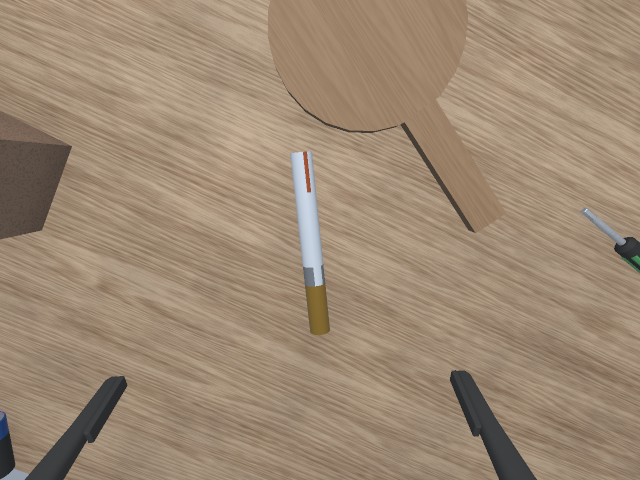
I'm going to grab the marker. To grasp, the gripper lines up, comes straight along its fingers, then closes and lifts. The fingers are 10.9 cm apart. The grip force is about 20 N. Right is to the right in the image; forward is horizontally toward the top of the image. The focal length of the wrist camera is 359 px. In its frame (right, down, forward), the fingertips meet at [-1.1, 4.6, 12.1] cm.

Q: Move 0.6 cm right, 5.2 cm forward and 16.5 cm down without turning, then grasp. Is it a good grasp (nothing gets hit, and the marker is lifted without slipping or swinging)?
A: Yes
